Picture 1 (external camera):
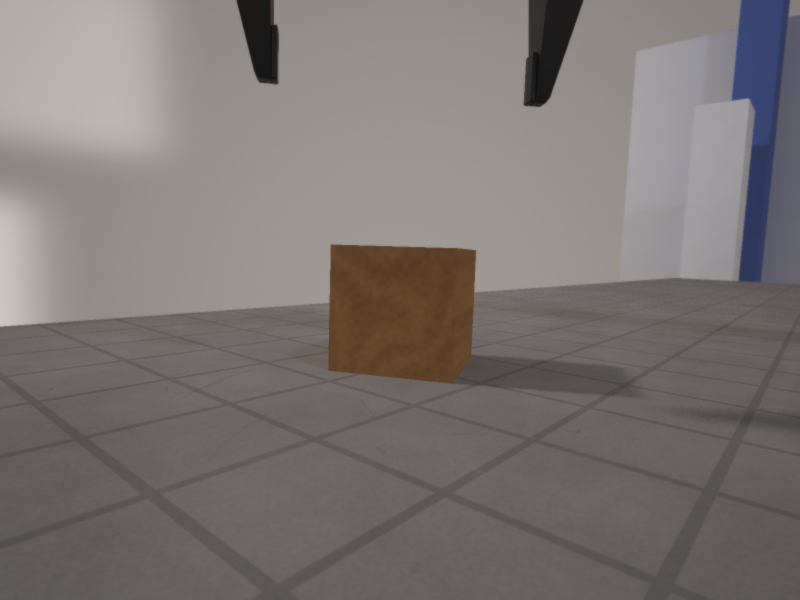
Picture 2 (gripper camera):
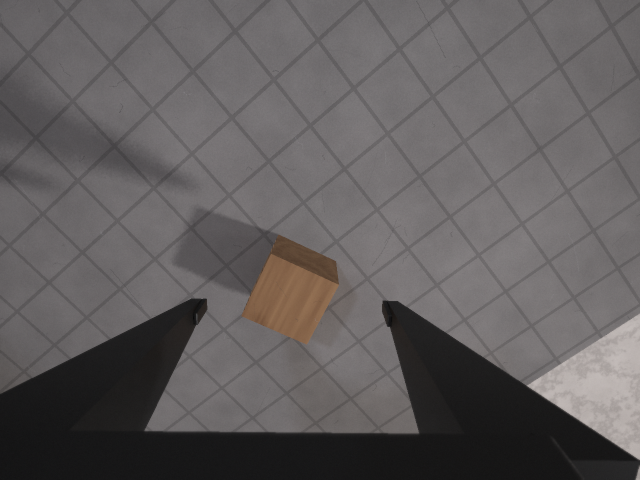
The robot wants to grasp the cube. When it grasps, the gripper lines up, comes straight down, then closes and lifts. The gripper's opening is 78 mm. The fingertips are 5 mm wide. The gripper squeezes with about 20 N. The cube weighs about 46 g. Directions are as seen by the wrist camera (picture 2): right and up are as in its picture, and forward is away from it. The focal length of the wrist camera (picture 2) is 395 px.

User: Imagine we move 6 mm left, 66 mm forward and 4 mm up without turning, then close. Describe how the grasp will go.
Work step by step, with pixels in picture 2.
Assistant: Open fingertips: [227, 280] and [354, 281]
Their height above the table: 24 mm
Way in: clear.
The fingers overlap it by 18 mm from their tips.
Width at the pads: 48 mm
Once gripped, the pads press on it about 25° from head-on.
Weight: about 46 g
Center of mass: [292, 286], 6 mm horizontally from the middle of where it's gripped
The pads can hold that.
Answer: It's held firmly, and lifts cleanly.

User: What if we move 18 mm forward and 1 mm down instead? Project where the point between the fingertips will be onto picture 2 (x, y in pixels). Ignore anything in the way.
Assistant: [297, 299]

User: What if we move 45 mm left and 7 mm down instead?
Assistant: [193, 319]
